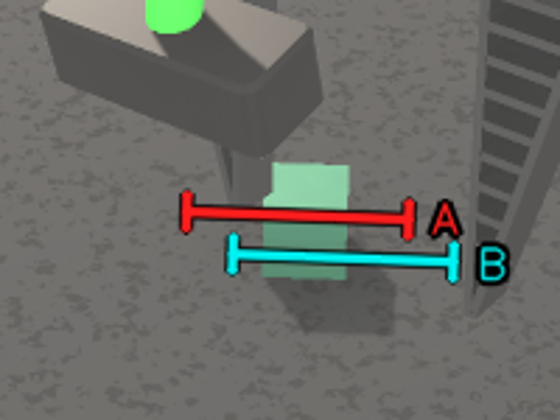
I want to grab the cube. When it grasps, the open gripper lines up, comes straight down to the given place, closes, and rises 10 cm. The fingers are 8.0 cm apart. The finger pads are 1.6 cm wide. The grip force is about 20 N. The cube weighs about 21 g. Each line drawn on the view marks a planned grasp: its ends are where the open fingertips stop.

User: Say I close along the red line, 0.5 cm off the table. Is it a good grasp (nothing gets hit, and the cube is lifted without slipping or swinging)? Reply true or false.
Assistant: true
